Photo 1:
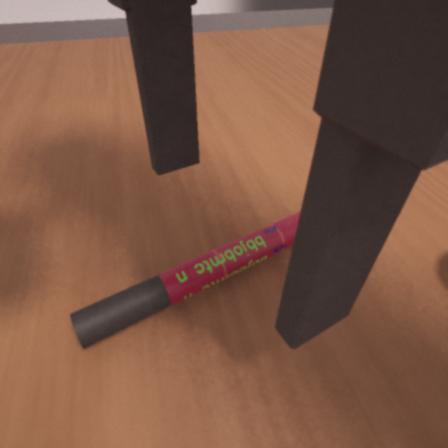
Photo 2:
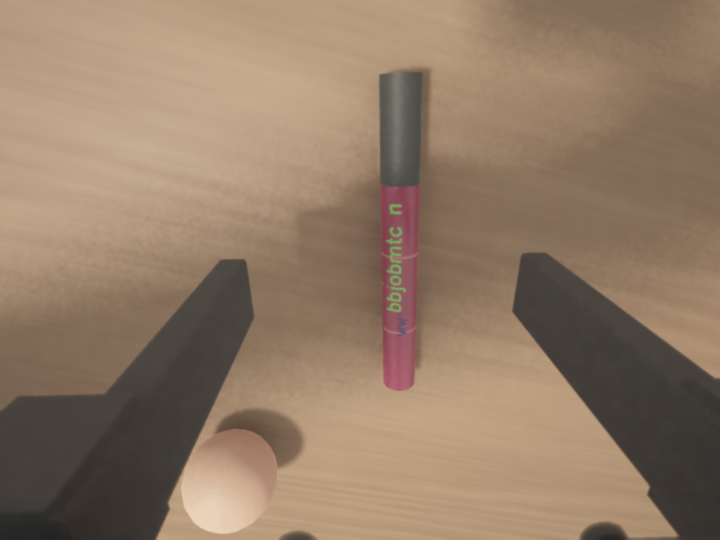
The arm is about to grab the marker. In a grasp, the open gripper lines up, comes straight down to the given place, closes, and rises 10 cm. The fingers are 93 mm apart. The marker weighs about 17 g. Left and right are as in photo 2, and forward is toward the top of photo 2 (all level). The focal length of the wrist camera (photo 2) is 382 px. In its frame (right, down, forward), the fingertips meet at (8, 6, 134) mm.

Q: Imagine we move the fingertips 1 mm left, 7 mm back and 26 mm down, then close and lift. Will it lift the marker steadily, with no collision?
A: No.

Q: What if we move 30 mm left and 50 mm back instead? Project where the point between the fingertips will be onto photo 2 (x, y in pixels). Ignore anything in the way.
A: (306, 401)

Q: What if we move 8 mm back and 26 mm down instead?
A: (378, 277)

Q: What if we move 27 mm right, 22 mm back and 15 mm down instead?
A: (445, 319)

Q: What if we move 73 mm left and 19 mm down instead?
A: (194, 268)
